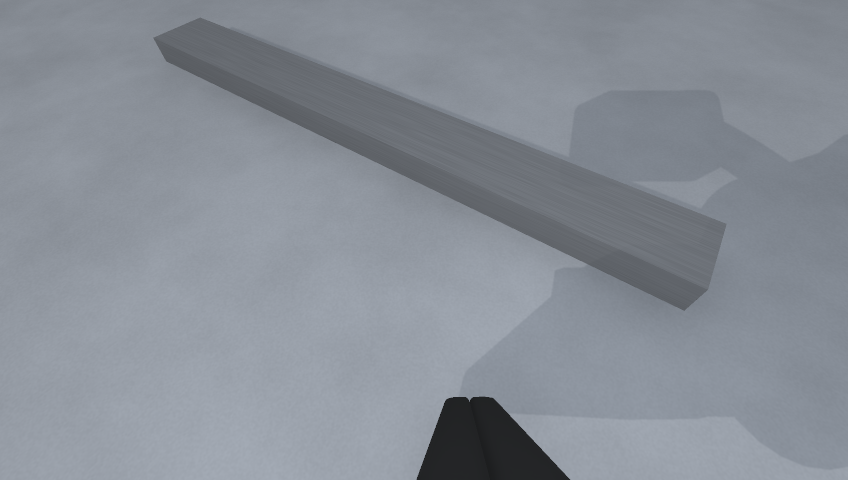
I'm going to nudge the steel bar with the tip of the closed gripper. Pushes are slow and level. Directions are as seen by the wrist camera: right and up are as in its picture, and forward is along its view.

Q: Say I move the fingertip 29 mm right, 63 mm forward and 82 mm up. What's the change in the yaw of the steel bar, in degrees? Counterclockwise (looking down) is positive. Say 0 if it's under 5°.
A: 18

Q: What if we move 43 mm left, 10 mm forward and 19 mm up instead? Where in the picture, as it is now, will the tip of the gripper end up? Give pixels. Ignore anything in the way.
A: (302, 319)
